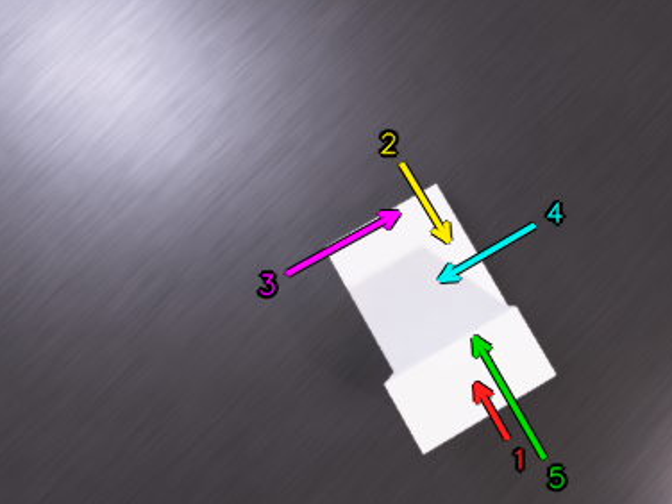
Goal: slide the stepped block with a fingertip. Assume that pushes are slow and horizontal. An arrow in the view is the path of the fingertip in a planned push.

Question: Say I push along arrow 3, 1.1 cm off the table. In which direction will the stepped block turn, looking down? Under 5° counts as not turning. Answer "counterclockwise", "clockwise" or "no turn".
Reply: clockwise

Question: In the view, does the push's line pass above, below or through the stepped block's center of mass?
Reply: Above it

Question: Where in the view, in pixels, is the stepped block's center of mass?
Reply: [449, 337]

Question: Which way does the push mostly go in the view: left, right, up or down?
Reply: right

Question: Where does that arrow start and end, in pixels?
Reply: From [288, 273] to [396, 213]
